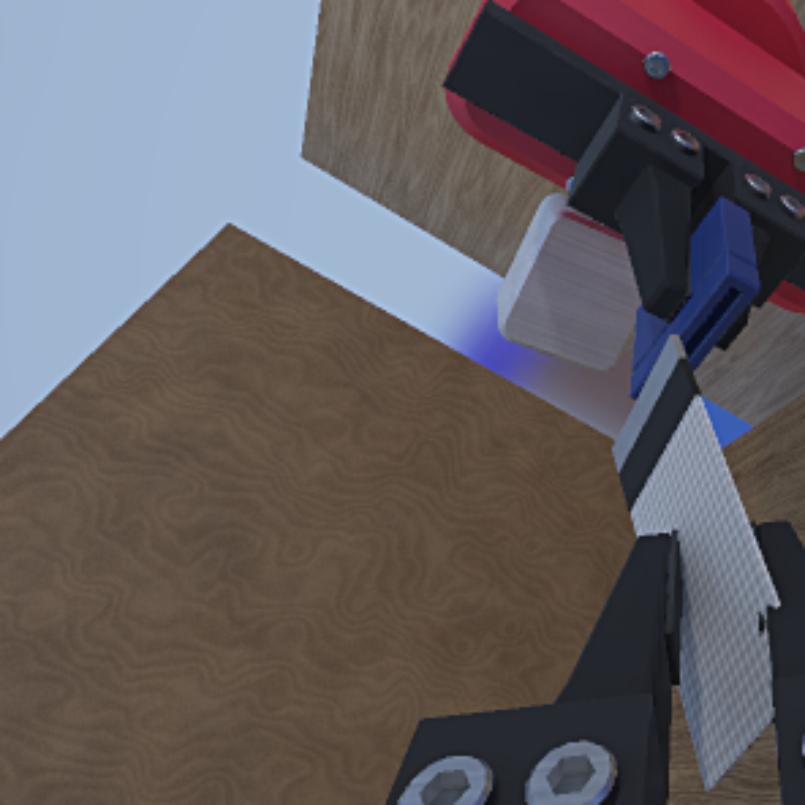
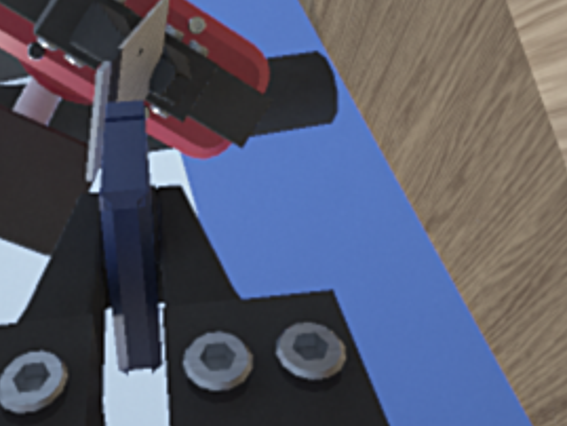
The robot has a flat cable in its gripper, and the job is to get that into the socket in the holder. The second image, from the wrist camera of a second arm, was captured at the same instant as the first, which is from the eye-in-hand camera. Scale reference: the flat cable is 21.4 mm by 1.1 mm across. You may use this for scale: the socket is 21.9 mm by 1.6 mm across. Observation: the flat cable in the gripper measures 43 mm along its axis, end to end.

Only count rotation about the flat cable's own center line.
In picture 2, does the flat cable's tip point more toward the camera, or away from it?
toward

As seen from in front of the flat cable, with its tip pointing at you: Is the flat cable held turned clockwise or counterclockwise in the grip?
counterclockwise

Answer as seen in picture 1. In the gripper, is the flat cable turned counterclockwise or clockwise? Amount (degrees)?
clockwise, 29°

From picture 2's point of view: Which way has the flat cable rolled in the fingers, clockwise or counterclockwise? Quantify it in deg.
counterclockwise, 29°

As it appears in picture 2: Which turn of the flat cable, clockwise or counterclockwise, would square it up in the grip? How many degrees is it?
clockwise, 29°
